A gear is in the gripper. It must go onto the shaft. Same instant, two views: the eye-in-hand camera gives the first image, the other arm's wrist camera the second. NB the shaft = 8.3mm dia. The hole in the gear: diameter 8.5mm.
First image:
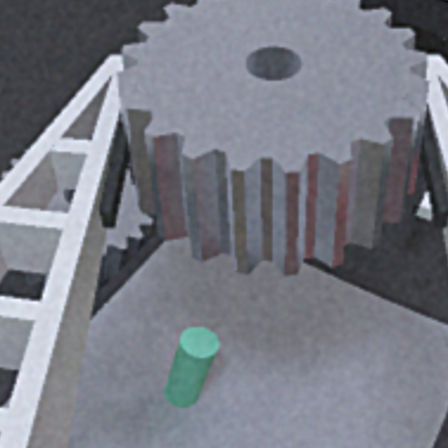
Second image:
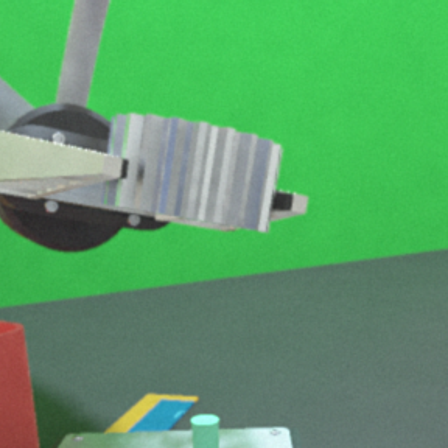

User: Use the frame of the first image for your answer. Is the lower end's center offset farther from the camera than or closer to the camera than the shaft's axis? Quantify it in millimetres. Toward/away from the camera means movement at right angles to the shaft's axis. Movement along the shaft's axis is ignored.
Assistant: 0.5 mm closer
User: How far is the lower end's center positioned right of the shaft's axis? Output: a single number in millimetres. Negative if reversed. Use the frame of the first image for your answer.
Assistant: 2.5
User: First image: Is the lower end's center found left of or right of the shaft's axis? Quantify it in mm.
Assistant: 2.5 mm right
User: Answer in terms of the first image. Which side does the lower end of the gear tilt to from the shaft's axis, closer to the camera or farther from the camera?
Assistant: farther
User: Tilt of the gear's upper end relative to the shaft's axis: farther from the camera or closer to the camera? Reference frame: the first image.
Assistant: closer
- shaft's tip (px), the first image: x=199, y=341
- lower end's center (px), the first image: x=273, y=167
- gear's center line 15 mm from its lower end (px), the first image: x=273, y=101
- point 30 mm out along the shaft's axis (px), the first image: x=225, y=265
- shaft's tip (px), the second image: x=204, y=419
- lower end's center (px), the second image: x=185, y=218
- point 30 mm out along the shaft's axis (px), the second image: x=200, y=324
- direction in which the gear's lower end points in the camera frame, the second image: [-0.17, 0.96, 0.20]
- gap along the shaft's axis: 60.4 mm
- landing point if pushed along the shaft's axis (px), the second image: x=196, y=420
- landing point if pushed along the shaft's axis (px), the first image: x=210, y=347
